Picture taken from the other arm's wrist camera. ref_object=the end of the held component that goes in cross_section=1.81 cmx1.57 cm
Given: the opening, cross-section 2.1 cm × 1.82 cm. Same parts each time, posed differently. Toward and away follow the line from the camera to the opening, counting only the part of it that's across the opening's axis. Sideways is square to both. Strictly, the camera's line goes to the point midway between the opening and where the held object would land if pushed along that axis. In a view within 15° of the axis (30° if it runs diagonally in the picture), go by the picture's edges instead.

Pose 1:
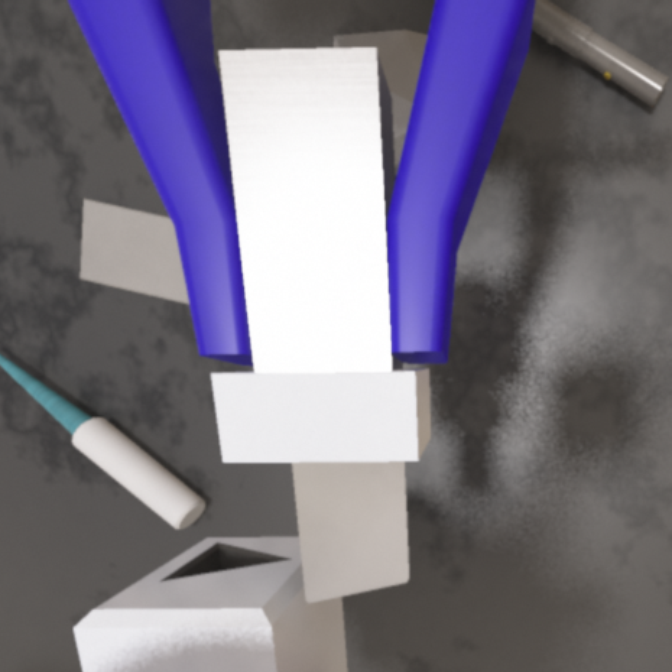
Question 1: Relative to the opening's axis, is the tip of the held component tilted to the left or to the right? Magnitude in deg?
0°
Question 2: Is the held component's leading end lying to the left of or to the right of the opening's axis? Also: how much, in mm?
right, 21.9 mm
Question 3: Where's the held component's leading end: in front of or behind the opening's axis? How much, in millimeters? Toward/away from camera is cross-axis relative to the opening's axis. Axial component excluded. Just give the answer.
in front, 22.8 mm
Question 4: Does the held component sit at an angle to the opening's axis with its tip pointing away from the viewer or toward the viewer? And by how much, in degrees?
away, 1°
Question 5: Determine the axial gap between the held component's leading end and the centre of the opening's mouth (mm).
0.3 mm

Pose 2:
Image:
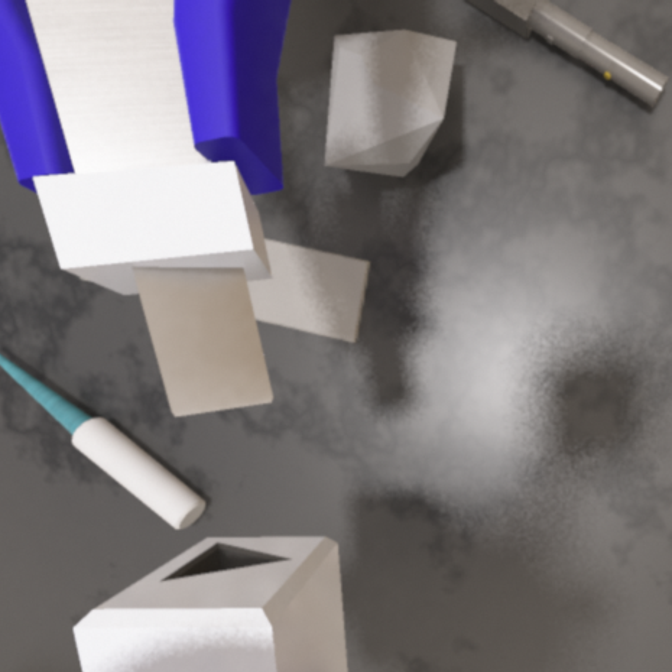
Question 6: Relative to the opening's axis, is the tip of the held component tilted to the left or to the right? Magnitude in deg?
right, 7°
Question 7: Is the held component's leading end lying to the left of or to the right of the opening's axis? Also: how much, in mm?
right, 2.1 mm
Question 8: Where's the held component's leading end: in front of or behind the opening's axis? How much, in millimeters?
in front, 1.0 mm
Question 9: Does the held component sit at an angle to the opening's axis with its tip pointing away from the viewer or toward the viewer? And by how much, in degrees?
toward, 3°
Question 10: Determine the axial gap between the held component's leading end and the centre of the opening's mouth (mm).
29.7 mm

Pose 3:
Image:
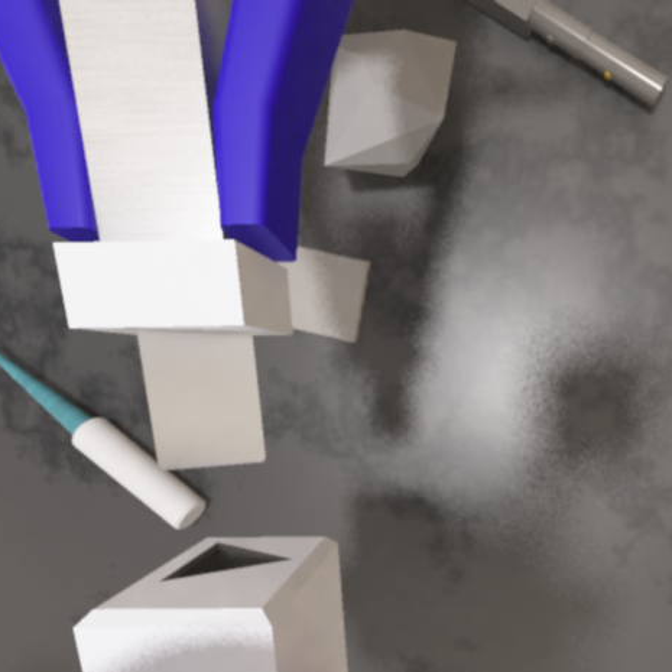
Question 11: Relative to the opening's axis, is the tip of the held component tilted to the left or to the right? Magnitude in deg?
0°
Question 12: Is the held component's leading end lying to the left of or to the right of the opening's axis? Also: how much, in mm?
0.0 mm
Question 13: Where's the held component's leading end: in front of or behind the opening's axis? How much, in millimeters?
0.0 mm
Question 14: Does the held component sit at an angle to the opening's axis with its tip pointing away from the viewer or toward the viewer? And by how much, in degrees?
0°
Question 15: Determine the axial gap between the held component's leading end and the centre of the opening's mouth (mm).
19.9 mm

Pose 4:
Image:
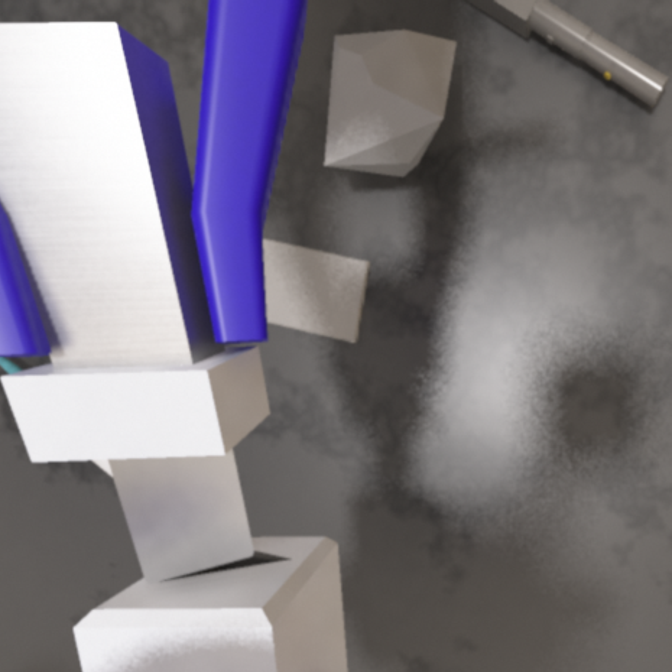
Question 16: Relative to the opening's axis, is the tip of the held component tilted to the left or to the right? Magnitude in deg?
right, 5°
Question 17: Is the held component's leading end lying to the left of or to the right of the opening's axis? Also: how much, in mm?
left, 4.7 mm
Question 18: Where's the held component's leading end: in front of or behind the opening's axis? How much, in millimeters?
in front, 6.4 mm
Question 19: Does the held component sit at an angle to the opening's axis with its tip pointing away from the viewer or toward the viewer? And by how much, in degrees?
away, 9°
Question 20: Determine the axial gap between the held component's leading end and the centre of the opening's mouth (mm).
3.0 mm

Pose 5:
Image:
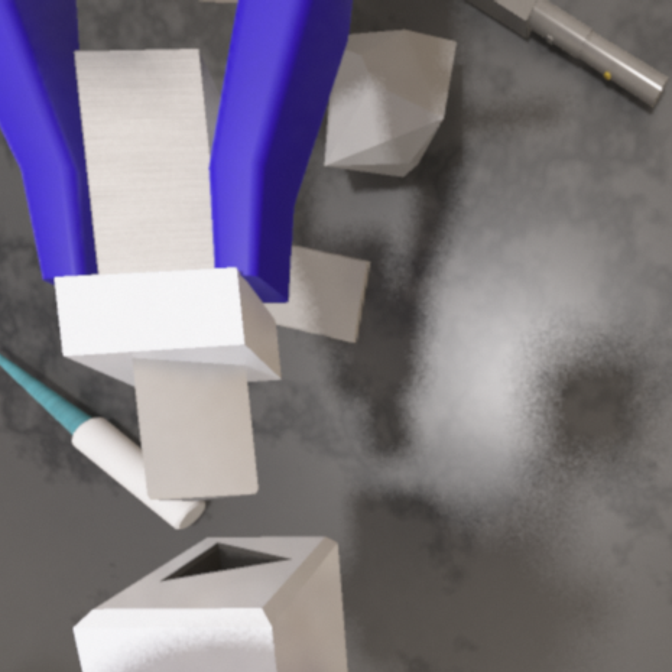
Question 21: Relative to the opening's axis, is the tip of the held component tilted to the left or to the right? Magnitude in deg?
left, 2°
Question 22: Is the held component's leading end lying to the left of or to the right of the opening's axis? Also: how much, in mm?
left, 2.8 mm
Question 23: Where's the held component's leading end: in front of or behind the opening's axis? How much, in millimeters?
in front, 5.1 mm
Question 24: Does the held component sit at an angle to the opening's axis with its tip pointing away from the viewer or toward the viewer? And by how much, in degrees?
toward, 14°
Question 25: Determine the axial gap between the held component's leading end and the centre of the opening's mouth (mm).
14.1 mm

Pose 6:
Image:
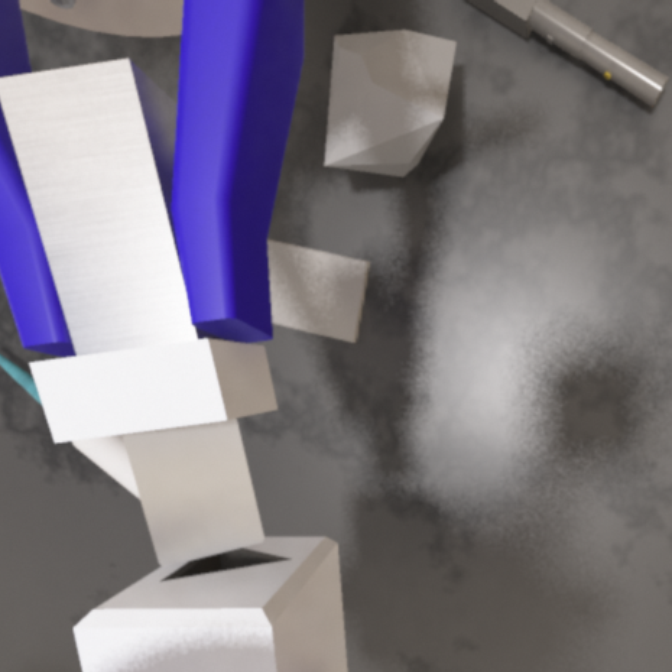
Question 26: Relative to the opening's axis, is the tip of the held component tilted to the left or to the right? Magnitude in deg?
right, 6°
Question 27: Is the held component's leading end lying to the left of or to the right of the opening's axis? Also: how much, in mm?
left, 2.1 mm
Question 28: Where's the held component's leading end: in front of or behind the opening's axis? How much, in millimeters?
in front, 4.2 mm
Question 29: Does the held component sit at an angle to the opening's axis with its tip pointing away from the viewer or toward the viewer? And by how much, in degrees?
toward, 3°
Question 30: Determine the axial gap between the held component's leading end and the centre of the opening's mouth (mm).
3.9 mm

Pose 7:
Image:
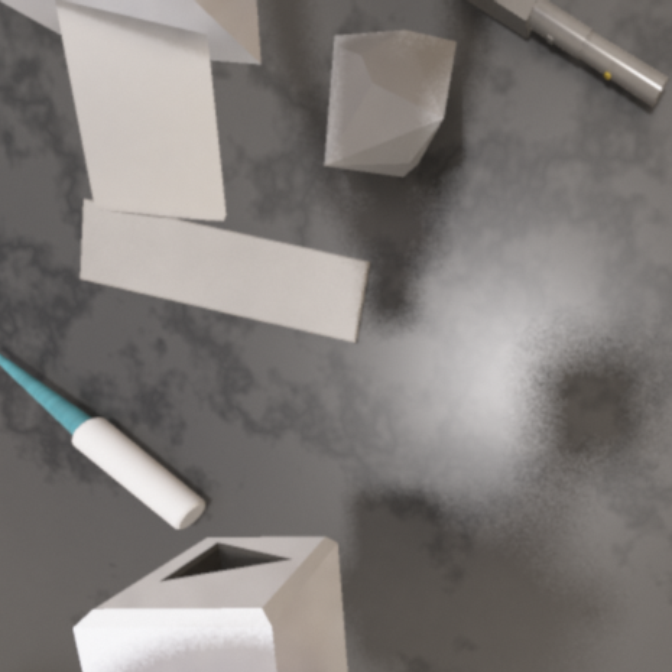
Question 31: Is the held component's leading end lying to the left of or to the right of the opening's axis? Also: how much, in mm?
left, 2.6 mm
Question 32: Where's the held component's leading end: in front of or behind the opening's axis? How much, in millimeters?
in front, 5.2 mm
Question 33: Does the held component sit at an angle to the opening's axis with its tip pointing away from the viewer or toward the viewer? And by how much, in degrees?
away, 11°
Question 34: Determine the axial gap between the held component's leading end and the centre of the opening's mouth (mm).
61.2 mm

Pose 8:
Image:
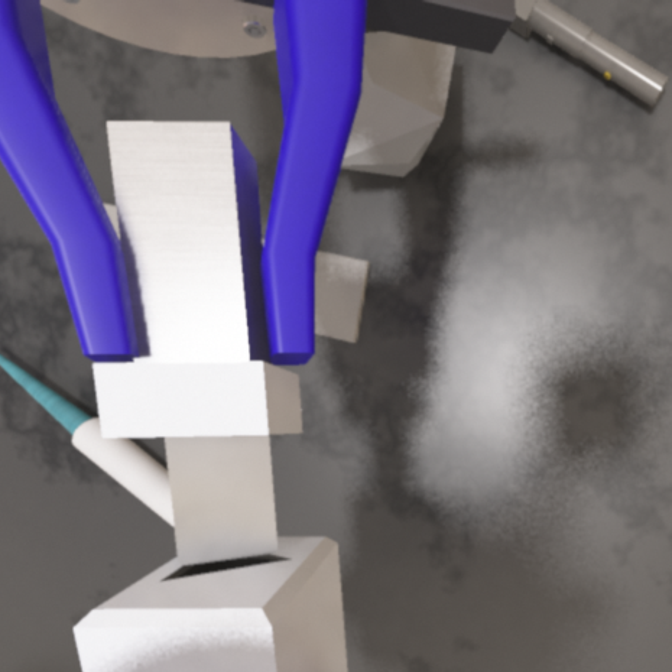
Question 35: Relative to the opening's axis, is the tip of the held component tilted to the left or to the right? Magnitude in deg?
left, 2°
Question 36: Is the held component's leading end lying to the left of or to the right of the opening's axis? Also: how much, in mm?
right, 0.2 mm
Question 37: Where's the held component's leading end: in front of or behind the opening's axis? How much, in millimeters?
behind, 0.5 mm
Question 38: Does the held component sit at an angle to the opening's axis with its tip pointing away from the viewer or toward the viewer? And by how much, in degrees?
toward, 5°
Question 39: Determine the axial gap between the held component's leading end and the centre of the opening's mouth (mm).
1.0 mm
